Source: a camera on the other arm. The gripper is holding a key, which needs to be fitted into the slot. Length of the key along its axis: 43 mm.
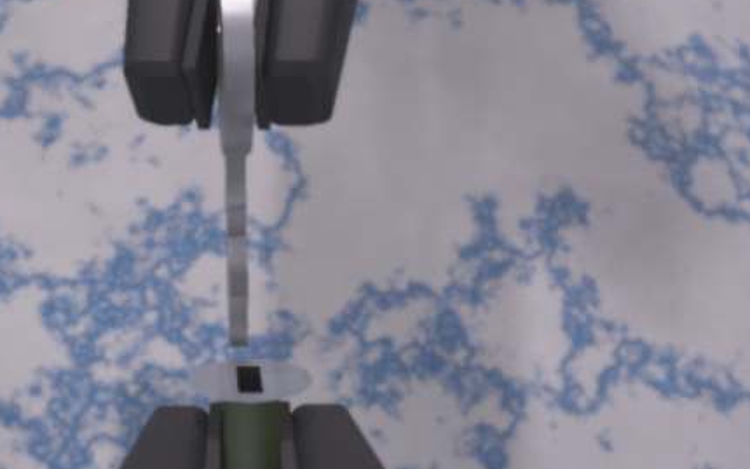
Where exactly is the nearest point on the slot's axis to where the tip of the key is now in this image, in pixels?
(249, 371)

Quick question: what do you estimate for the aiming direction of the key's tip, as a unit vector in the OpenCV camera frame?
[0.01, 0.94, 0.35]

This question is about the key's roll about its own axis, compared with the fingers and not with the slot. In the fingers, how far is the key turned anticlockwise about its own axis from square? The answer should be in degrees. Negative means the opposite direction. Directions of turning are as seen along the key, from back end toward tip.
12.7

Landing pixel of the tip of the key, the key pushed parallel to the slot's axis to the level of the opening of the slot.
(238, 350)

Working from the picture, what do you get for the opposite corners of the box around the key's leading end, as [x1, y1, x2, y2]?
[229, 339, 247, 347]

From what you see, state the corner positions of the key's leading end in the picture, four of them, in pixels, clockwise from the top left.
(229, 340), (246, 339), (247, 346), (230, 347)

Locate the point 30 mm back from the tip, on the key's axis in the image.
(234, 95)

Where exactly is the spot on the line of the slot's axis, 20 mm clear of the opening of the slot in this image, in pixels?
(246, 201)

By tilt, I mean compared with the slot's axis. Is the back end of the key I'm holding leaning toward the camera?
Yes.

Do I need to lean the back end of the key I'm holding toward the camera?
No.

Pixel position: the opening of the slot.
(249, 379)

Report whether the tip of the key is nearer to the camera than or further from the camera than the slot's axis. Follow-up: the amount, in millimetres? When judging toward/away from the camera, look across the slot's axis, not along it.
Further, 10 mm

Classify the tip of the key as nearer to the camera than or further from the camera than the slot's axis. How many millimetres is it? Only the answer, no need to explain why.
Further, 10 mm

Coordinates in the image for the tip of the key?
(238, 343)

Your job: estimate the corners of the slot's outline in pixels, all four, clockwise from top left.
(236, 366), (259, 366), (263, 393), (238, 393)

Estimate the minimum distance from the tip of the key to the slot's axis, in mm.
10 mm
